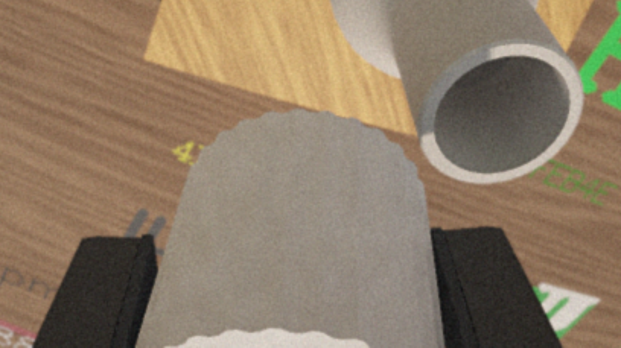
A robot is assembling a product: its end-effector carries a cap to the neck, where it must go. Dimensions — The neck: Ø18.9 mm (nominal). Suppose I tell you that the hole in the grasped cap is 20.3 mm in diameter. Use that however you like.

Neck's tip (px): [503, 117]
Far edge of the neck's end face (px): [512, 180]
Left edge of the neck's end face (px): [419, 141]
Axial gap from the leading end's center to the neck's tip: 2 mm
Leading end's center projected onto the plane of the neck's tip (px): [303, 194]
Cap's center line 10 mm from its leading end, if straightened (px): [307, 275]

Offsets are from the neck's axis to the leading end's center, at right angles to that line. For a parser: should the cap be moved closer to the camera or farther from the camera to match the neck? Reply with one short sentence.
It should be moved closer to the camera.

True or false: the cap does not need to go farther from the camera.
True

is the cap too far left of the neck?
yes

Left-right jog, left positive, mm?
-23 mm

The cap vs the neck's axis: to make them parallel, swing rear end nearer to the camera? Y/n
No

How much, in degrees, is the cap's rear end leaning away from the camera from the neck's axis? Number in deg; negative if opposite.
-2.8

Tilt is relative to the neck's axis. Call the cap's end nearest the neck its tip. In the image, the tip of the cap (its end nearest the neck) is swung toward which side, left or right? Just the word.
right

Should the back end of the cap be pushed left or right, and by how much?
Right, 4.3°
